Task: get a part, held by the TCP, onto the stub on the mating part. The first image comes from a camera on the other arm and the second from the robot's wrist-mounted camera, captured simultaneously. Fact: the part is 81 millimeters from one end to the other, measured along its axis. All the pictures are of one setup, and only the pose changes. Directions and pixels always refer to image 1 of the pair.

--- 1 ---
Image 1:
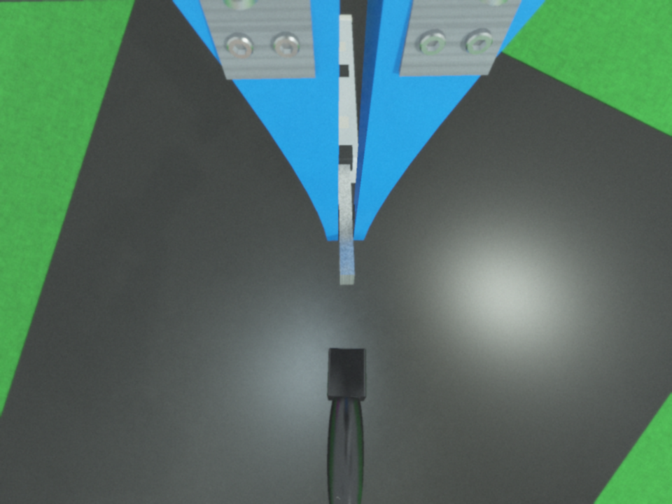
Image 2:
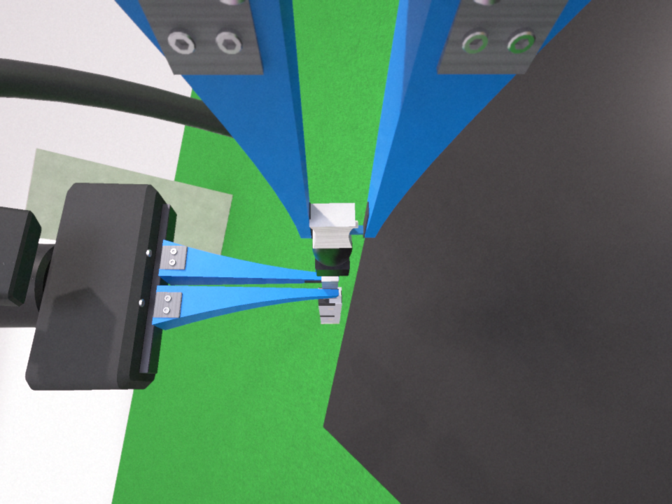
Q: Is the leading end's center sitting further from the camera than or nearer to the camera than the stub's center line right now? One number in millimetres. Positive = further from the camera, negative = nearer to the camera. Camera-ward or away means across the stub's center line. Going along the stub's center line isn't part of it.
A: 1.6
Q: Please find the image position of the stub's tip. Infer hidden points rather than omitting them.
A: (347, 279)
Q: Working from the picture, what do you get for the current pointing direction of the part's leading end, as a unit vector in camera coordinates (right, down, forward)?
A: [0.03, -0.90, 0.43]
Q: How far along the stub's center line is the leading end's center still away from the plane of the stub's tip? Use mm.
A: 30.1 mm

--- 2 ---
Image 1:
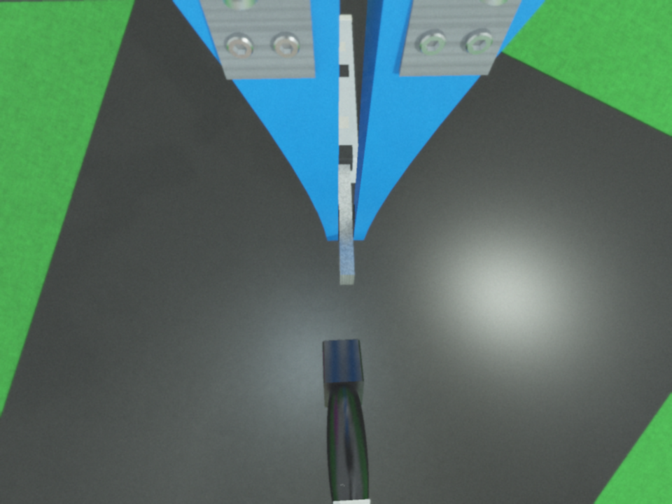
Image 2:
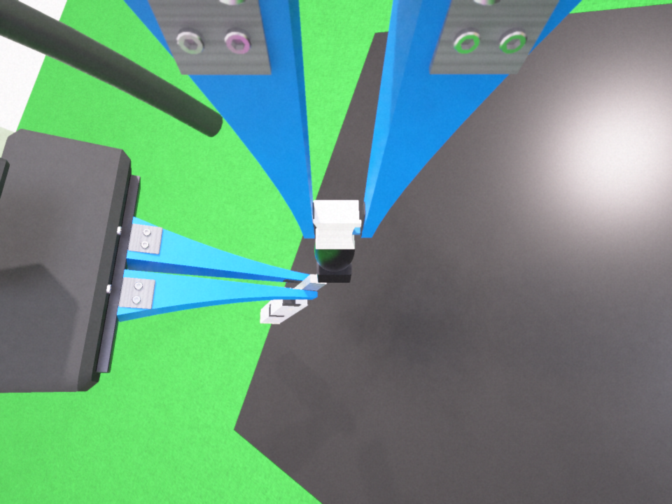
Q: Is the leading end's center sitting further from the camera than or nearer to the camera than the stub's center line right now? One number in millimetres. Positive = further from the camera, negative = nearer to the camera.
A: -0.5
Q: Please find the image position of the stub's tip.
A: (347, 279)
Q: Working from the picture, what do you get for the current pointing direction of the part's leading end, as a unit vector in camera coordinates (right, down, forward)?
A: [-0.05, -0.70, 0.71]
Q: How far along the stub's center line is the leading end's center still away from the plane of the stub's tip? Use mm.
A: 30.4 mm

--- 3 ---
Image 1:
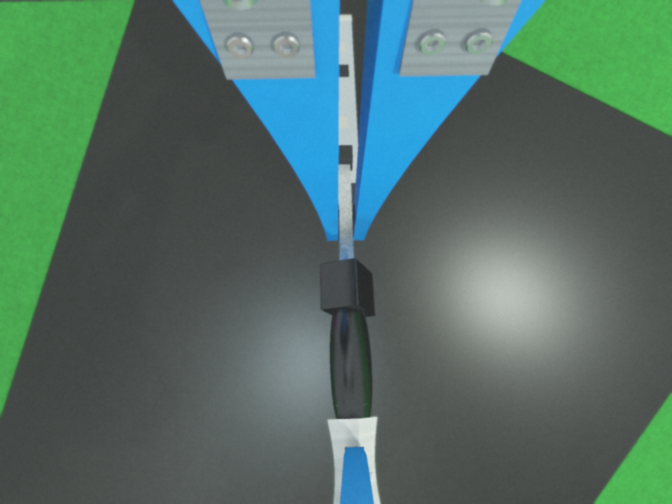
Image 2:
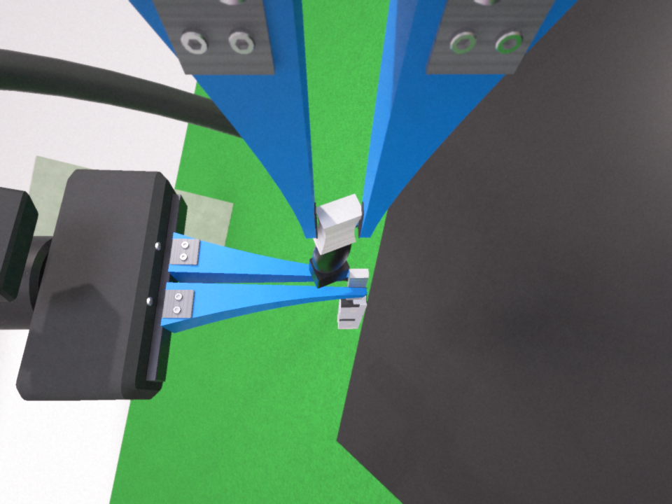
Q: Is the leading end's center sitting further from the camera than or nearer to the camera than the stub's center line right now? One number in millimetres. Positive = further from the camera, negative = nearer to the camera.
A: -19.1
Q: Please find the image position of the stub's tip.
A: (347, 279)
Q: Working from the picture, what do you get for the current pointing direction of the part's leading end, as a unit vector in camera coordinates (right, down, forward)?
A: [-0.03, -0.93, 0.37]
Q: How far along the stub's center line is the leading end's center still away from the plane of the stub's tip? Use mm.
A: 2.9 mm
